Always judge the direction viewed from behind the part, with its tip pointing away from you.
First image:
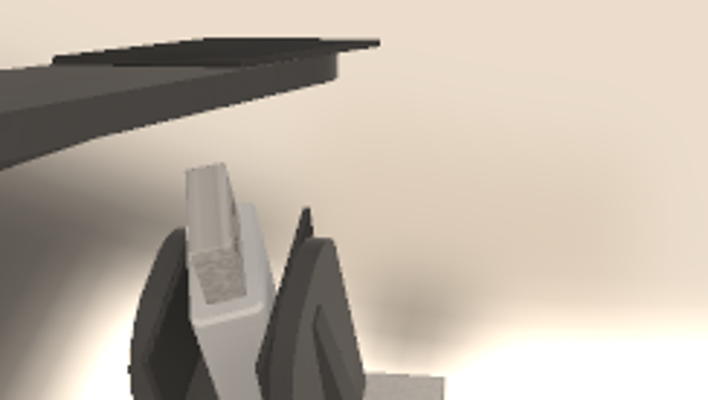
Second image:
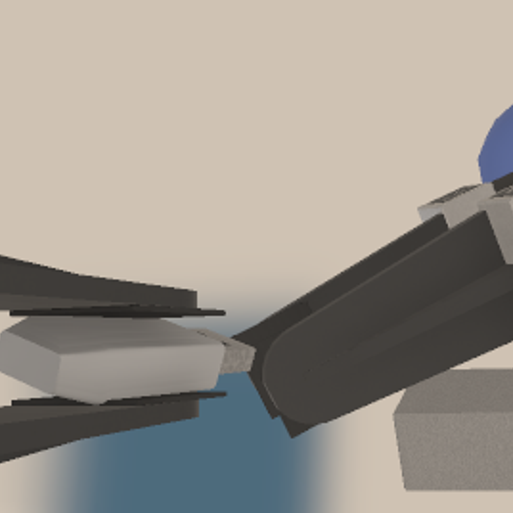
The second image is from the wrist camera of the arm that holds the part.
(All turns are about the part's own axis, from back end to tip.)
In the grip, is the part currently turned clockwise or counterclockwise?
clockwise
